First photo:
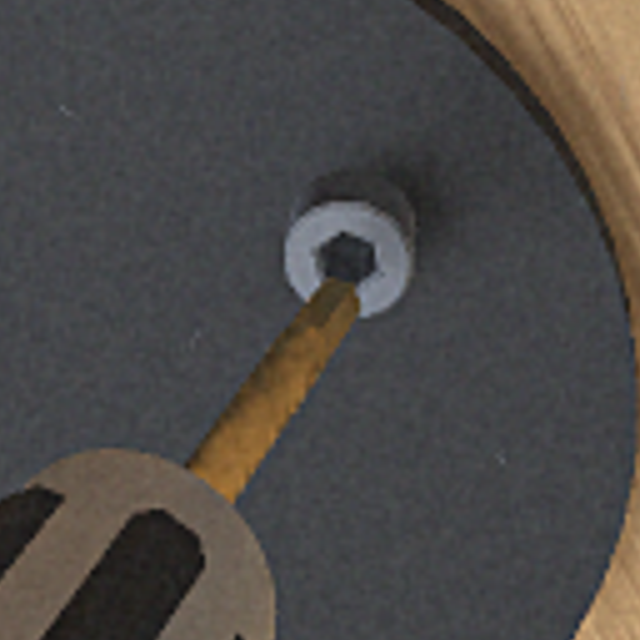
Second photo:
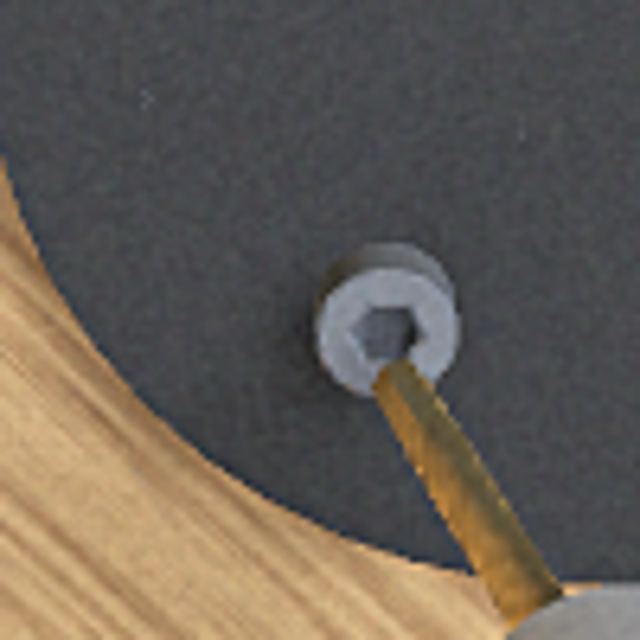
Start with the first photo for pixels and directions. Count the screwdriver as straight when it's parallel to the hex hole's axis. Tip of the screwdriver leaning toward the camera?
No
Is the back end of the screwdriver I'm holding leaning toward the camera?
Yes.
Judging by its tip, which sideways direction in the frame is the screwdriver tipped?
Right
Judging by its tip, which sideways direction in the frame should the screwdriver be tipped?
Left
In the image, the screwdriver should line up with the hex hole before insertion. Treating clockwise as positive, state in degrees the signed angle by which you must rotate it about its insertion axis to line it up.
+10°
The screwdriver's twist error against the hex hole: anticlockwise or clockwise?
The twist error is anticlockwise.
